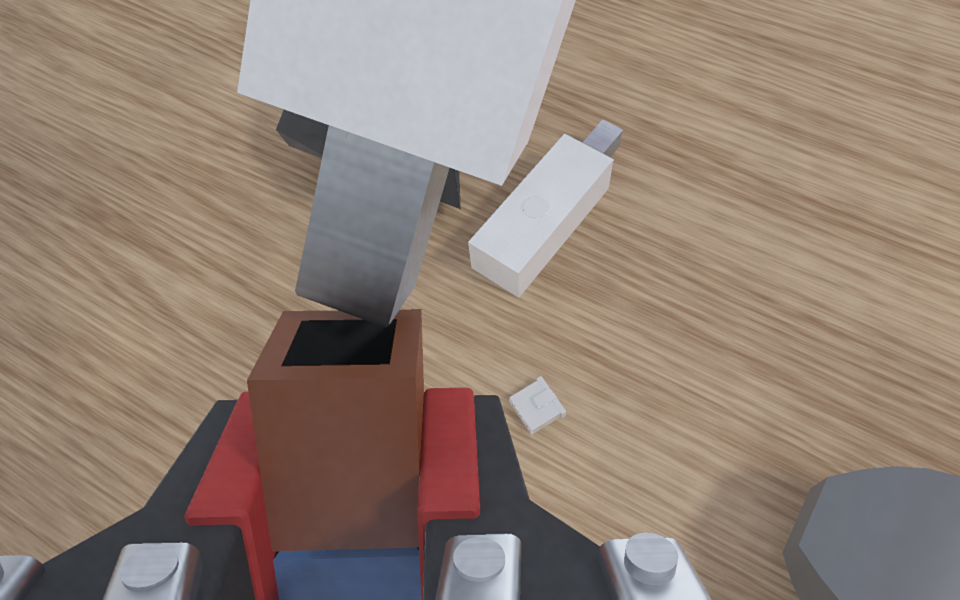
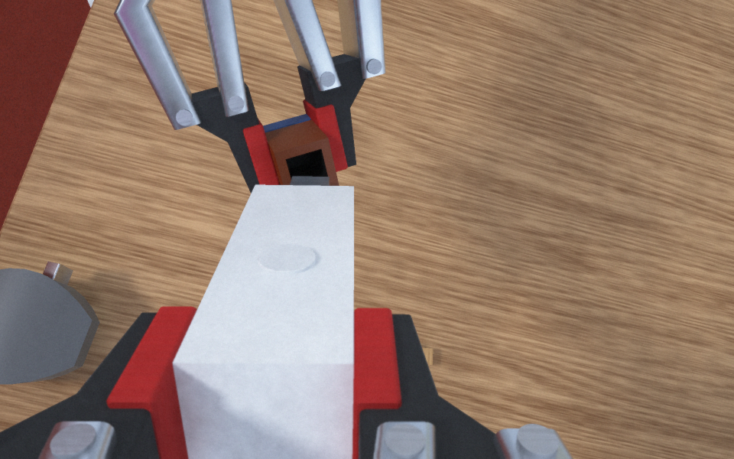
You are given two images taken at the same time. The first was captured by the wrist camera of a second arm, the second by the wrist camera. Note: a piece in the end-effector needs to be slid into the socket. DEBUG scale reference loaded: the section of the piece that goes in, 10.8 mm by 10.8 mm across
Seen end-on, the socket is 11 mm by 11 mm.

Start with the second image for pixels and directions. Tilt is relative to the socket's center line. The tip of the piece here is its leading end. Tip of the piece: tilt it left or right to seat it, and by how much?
Left by 17°
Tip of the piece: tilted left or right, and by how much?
Right by 17°
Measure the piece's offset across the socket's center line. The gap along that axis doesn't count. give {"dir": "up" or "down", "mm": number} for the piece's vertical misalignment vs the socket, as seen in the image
{"dir": "down", "mm": 6}
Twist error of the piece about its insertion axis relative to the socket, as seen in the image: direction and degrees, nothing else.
clockwise 12°
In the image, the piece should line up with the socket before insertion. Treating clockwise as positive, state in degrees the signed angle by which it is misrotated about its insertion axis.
+12°
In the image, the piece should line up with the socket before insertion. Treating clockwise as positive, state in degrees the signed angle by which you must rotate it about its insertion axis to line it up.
-12°
